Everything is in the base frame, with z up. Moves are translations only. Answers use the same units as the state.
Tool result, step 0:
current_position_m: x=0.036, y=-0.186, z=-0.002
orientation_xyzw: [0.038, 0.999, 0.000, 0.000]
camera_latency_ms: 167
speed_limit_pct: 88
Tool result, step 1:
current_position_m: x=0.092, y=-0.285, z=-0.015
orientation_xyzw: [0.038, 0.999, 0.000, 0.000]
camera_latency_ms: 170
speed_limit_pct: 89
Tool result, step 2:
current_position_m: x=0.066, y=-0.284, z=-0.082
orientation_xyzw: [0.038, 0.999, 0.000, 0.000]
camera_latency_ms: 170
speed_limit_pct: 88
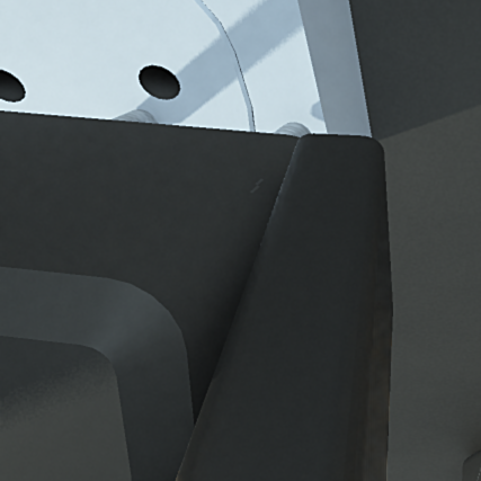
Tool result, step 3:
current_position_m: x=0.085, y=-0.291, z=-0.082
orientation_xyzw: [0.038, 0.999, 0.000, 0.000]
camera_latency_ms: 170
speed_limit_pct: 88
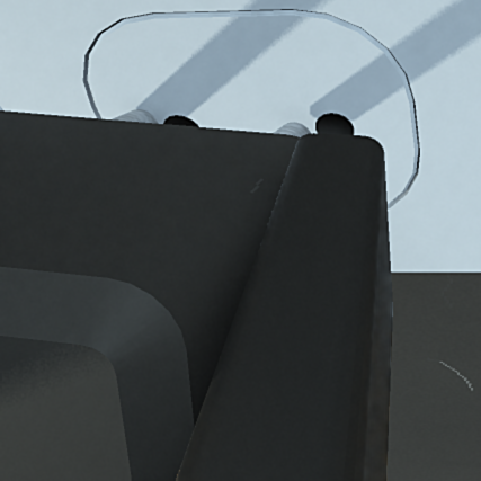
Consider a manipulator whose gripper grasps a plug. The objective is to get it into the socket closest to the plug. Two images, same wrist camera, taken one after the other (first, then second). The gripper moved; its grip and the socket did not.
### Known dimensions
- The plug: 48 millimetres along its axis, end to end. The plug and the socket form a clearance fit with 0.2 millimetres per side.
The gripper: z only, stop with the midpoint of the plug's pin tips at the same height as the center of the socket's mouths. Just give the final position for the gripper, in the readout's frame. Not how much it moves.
x=0.085, y=-0.291, z=-0.083
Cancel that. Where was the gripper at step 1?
x=0.092, y=-0.285, z=-0.015
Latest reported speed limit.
88%
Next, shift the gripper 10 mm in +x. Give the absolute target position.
x=0.095, y=-0.291, z=-0.082
